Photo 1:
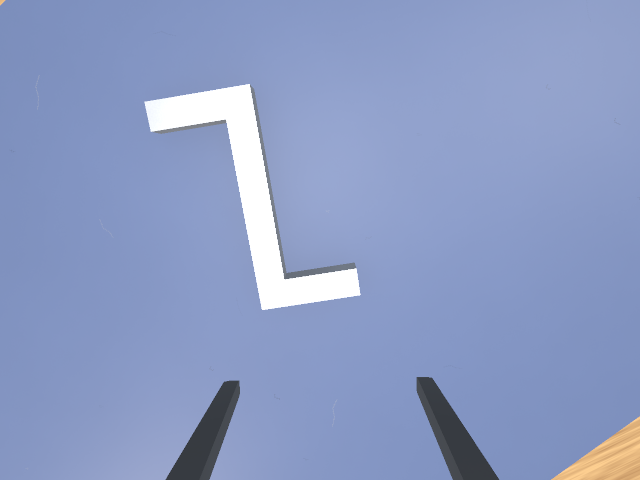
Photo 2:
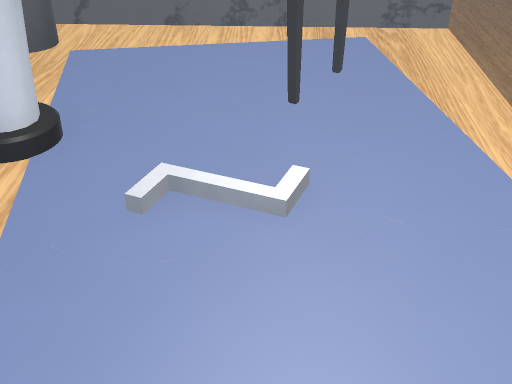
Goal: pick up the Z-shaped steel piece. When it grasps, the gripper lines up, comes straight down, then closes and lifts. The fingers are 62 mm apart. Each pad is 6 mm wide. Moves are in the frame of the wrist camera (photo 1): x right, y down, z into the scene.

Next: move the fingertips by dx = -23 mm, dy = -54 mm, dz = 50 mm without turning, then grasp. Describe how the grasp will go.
The fingers miss it, and close on air.

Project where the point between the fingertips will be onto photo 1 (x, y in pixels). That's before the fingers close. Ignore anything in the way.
[277, 233]

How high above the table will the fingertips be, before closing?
31 mm
